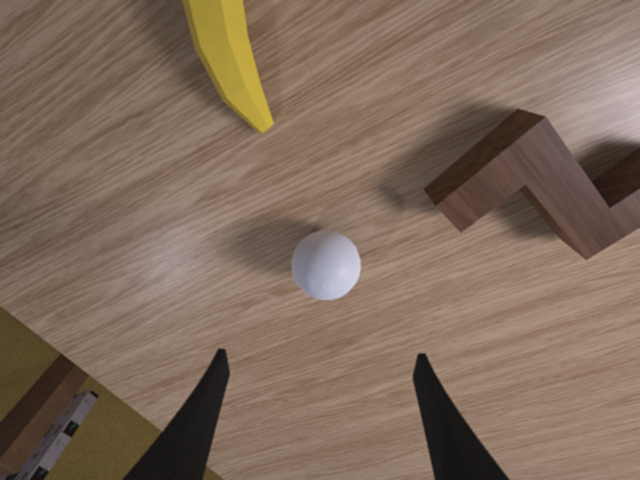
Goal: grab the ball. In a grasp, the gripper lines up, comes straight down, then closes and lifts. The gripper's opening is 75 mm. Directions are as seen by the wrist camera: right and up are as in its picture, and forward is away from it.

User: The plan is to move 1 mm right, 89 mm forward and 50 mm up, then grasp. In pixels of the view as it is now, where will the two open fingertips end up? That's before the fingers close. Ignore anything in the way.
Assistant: (266, 237) and (378, 239)

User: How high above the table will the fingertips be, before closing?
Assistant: 14 mm

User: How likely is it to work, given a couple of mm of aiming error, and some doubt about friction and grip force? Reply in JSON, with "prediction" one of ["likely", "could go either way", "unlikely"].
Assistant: {"prediction": "likely"}
